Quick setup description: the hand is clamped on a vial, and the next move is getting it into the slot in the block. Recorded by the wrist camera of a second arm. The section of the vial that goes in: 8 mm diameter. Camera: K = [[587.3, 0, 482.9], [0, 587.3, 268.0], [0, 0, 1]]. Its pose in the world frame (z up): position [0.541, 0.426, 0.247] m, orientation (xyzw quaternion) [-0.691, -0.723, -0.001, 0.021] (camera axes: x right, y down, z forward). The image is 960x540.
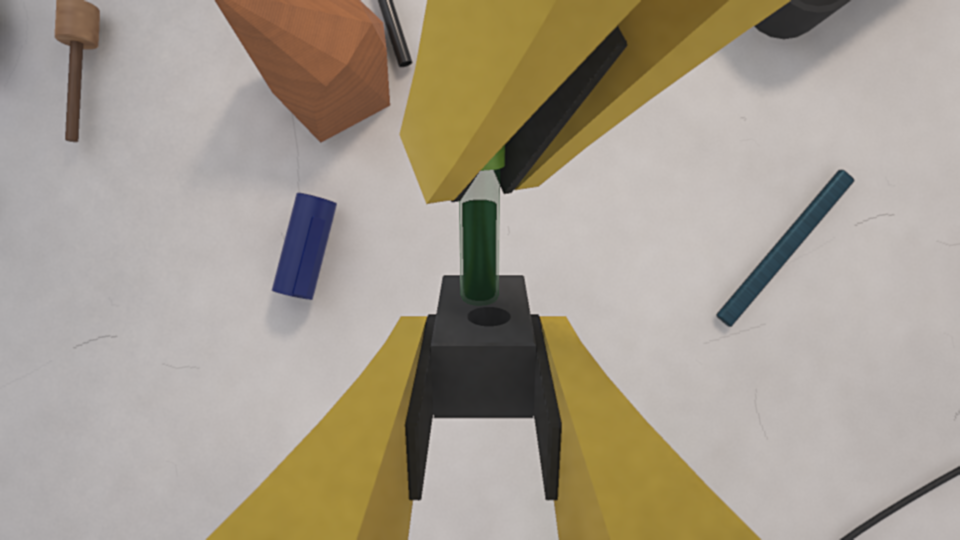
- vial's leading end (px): [479, 298]
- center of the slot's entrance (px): [488, 316]
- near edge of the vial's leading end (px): [479, 305]
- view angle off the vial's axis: 64°
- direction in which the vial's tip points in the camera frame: [0.00, 0.92, 0.40]
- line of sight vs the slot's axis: 64°
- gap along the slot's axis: 3.4 mm
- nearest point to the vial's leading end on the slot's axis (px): [488, 301]
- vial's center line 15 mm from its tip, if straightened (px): [479, 229]
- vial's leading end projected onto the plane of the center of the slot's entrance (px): [479, 312]
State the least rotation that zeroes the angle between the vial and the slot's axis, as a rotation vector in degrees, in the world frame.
[0, -2, 0]
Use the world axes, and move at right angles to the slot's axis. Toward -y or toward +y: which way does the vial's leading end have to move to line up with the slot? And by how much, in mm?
1.9 mm +y
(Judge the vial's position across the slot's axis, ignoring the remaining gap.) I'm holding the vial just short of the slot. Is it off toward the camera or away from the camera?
It's off away from the camera.
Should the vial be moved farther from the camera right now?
No
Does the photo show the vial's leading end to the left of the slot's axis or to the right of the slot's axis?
left
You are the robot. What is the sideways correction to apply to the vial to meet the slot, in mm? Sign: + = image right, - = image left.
+1.9 mm
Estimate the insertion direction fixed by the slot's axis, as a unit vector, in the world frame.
[0.92, 0.05, -0.40]
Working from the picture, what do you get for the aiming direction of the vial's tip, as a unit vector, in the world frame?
[0.91, 0.06, -0.42]
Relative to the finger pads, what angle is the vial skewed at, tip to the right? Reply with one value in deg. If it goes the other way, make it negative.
1
